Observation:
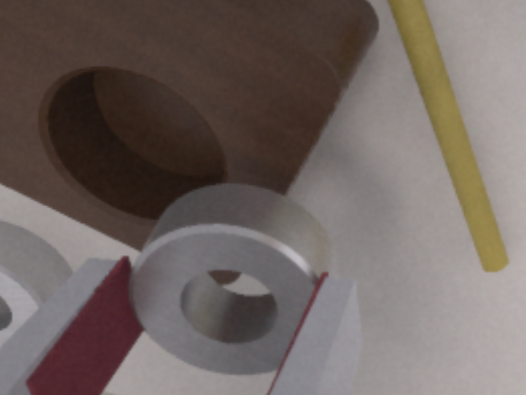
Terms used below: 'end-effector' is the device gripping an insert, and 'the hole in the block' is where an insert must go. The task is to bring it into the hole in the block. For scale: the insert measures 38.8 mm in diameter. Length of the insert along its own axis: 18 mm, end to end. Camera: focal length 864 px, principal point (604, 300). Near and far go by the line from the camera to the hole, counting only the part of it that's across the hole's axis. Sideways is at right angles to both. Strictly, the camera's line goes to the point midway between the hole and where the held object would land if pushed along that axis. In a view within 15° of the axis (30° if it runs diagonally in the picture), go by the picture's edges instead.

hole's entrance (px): (134, 152)
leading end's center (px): (247, 260)
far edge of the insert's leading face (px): (203, 316)
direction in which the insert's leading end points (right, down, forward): [-0.12, -0.58, 0.80]
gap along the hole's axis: 20.5 mm
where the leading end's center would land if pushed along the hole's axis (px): (277, 211)
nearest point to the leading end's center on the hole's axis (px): (90, 199)

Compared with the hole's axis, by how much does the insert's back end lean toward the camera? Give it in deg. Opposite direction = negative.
8

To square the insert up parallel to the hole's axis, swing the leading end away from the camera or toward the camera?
toward

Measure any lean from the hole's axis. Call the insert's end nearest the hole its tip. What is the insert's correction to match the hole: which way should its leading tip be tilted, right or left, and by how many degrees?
Right, 5 degrees

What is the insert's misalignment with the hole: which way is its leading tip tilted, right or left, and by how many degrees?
Left, 5 degrees
